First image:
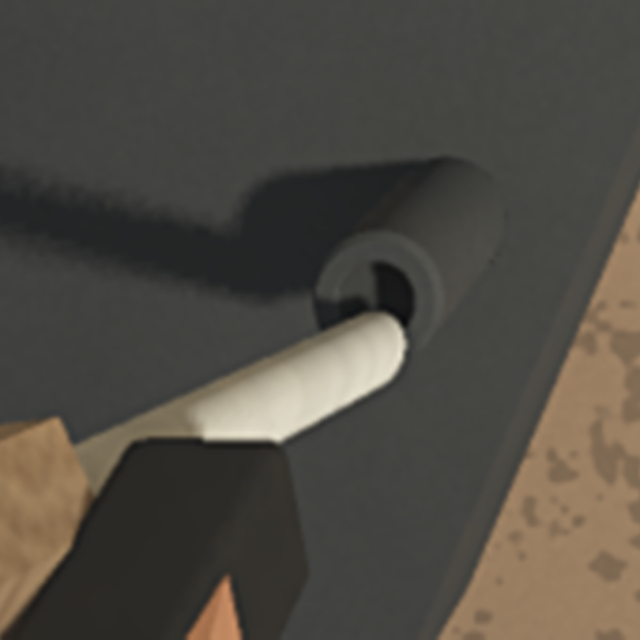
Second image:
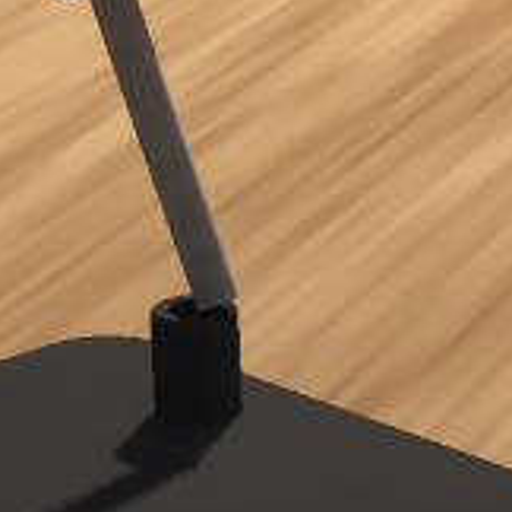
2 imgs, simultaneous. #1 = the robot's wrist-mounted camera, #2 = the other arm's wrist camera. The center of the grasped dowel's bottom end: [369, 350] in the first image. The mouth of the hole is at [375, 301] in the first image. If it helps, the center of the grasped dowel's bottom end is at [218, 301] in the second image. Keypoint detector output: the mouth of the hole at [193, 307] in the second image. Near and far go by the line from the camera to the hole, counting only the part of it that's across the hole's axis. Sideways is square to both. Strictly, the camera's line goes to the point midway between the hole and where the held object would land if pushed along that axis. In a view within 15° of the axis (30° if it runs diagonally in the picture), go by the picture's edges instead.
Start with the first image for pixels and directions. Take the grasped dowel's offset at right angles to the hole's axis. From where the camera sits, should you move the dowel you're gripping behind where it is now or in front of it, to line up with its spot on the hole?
In front
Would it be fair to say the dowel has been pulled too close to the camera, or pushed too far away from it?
pushed
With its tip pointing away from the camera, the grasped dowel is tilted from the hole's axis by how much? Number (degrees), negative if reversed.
16
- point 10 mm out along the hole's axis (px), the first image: [294, 394]
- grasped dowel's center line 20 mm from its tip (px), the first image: [212, 430]
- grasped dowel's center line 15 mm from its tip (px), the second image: [167, 154]
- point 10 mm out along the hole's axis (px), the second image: [188, 208]
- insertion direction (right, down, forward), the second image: [0.05, 0.96, 0.28]
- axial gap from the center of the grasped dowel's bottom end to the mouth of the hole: 0.9 mm
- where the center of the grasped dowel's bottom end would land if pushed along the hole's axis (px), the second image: [218, 310]
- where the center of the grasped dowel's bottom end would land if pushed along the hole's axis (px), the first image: [376, 343]
